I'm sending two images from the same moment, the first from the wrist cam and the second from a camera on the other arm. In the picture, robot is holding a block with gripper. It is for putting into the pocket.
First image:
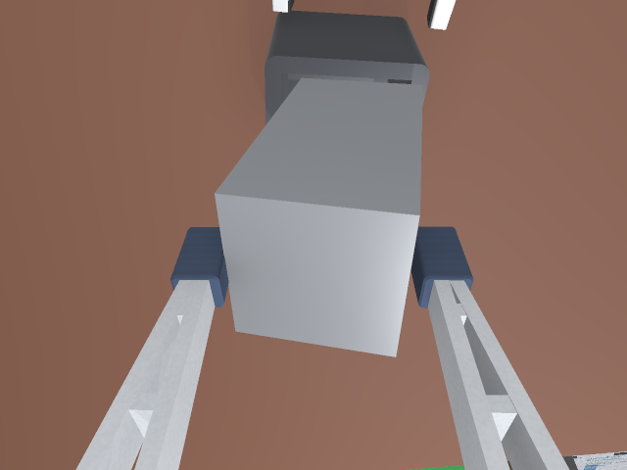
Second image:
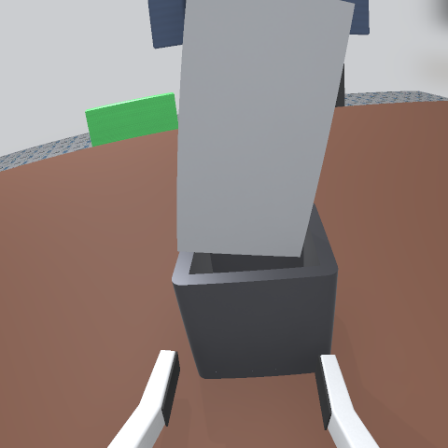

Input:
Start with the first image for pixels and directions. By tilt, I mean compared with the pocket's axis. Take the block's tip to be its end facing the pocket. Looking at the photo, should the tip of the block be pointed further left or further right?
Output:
It should be pointed further left.
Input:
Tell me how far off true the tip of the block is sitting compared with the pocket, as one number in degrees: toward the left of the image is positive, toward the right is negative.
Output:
-10°
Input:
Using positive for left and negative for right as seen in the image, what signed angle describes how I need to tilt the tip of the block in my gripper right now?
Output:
10°
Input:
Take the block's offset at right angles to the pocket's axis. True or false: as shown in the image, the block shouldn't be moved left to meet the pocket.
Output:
False
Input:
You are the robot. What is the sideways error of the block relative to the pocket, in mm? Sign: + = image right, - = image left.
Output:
+6.5 mm
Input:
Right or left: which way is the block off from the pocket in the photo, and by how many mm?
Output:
Right, 6.5 mm
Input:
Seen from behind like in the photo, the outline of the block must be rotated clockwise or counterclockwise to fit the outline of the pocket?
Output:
clockwise
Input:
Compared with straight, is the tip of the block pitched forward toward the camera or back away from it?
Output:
The tip is pitched back away from the camera.
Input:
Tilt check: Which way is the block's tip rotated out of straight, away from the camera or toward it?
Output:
The tip is rotated 8° away from the camera.
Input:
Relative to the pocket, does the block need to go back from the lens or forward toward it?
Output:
Back from the lens, 4.2 mm.
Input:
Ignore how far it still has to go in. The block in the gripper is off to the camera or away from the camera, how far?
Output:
To the camera, 4.2 mm.
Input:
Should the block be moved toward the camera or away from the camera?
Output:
away from the camera
